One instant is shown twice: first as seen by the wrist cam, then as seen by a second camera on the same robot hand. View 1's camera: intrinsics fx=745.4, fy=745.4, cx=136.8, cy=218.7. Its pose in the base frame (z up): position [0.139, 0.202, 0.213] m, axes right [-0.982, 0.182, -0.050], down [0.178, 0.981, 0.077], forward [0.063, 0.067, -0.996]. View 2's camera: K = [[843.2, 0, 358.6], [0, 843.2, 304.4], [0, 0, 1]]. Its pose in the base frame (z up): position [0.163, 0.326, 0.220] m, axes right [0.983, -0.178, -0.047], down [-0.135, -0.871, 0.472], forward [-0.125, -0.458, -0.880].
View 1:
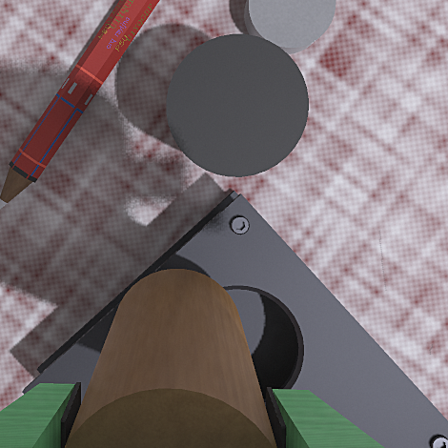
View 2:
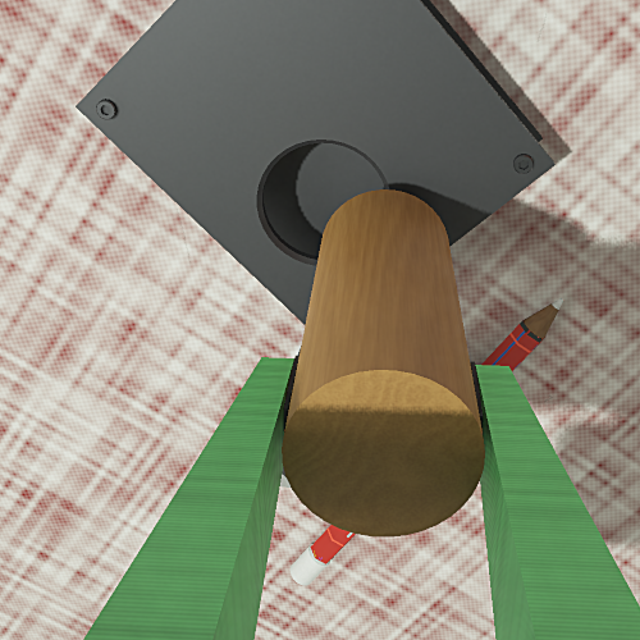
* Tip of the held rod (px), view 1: (177, 331)
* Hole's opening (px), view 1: (237, 350)
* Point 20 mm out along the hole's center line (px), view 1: (244, 372)
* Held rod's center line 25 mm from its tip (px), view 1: (175, 363)
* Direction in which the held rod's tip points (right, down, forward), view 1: [0.07, -0.12, 0.99]
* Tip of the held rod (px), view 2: (384, 251)
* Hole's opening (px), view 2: (324, 205)
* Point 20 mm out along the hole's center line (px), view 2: (316, 237)
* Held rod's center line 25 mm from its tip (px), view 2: (384, 295)
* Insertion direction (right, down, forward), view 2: [0.05, -0.47, 0.88]
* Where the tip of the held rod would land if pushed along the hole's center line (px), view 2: (385, 233)
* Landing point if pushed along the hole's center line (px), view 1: (177, 322)
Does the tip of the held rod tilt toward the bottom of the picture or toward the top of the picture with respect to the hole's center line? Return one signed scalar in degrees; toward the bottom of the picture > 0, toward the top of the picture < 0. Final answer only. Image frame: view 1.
-2
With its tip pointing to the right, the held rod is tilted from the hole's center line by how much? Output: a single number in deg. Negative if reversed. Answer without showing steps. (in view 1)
1
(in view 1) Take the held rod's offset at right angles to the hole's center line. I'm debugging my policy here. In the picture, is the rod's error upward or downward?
Upward
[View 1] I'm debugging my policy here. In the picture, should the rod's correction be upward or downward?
Downward
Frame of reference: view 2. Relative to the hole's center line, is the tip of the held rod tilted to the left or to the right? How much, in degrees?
Left, 1°
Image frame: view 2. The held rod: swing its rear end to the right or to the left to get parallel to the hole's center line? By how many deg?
Left, 1°
